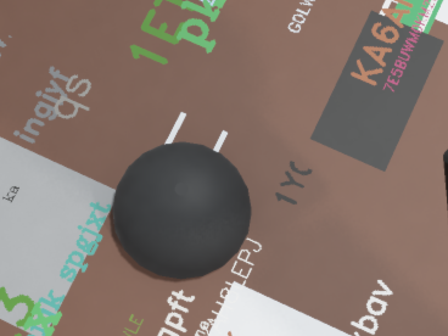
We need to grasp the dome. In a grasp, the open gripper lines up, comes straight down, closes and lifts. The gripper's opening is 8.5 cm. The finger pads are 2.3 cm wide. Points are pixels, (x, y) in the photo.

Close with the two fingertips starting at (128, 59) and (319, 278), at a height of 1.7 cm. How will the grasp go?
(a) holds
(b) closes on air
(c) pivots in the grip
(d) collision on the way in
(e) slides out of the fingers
e
